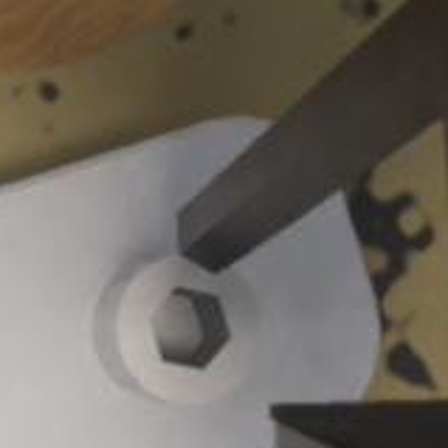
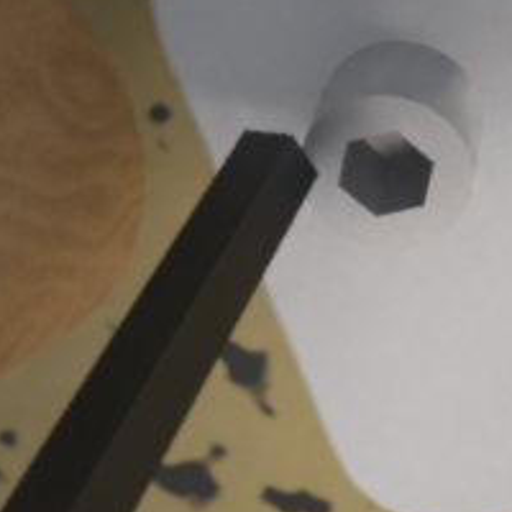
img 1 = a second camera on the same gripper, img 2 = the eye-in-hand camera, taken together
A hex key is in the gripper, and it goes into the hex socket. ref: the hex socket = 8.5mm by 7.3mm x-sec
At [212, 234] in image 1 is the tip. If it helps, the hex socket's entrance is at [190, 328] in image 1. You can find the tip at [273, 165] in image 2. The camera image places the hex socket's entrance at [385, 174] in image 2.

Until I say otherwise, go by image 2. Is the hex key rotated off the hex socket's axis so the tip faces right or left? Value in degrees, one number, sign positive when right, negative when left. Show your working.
Tip at [273, 165]
30 mm back along its center line: [134, 400]
If it were straight, that would be at [185, 386]
The difference has a component of 44.9 px left
At about 15.4 px/mm, that's 44.9 / 15.4 = 2.9 mm
Its tail end leans asin(2.9 / 30) = 6° that way, so its tip points right
=> +6
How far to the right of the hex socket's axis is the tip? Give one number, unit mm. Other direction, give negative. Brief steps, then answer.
Tip at [273, 165], hex socket at [385, 174]
Gap along the axis ≈ 2.4 mm
Pushed straight in, it lands at [279, 151]
Its miss has a component of 108.4 px left
Scale that way ≈ 12.26 px/mm
Offset = 108.4 / 12.26 = 8.8 mm
=> -8.8
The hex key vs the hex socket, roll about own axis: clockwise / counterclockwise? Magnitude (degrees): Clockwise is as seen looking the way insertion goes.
clockwise, 17°
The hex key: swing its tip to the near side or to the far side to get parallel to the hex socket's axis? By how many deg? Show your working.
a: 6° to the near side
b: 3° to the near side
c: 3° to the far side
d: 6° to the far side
If it were straight, the hex key would be seen about 31° from end-on
It's seen about 37° from end-on
Its tail end leans 37 - 31 = 6° to the far side, so its tip points to the near side
=> d
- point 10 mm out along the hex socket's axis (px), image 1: [220, 326]
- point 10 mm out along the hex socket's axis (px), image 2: [368, 237]
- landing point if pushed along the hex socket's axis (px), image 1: [204, 236]
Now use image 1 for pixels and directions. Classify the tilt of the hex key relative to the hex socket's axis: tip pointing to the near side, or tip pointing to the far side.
far side
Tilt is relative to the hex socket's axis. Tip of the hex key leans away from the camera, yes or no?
Yes
